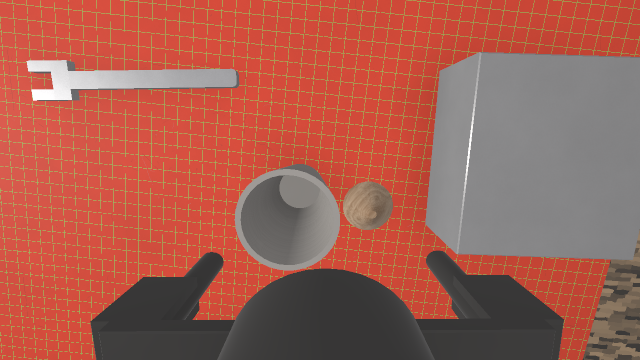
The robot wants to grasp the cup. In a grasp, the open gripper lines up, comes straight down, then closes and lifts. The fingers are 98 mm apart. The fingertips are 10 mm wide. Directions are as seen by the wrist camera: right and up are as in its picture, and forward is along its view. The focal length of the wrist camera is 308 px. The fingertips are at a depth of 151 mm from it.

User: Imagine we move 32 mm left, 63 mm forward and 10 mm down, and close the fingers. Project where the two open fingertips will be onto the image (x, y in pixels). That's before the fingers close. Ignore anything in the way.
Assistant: [206, 250] and [346, 249]

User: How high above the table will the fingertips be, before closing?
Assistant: 71 mm

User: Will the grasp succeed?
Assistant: No.

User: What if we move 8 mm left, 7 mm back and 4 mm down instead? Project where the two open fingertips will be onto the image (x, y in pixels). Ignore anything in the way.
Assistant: [203, 273] and [413, 272]

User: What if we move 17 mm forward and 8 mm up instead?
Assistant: [234, 237] and [413, 235]
